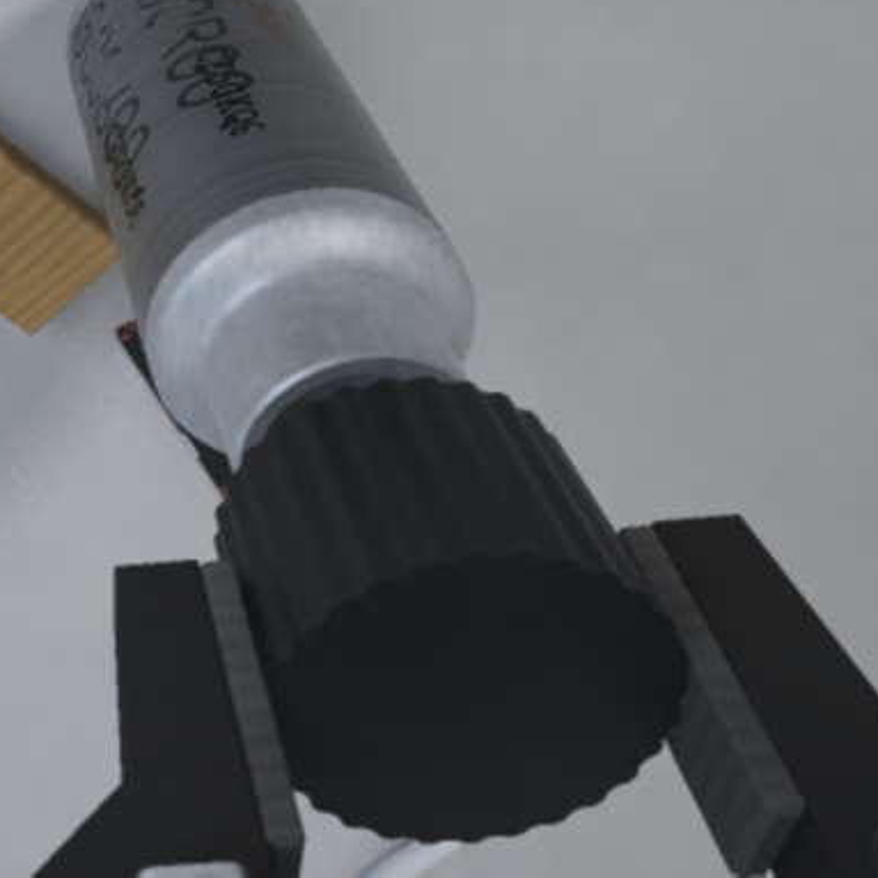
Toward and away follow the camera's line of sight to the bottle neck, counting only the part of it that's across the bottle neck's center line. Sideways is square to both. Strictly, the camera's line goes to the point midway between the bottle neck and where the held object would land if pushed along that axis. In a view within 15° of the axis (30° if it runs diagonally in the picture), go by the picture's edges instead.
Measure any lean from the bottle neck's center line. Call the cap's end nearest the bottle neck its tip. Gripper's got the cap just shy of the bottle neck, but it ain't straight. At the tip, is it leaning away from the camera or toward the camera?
Away
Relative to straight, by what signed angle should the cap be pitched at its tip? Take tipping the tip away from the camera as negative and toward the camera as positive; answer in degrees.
+4°
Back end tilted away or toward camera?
toward
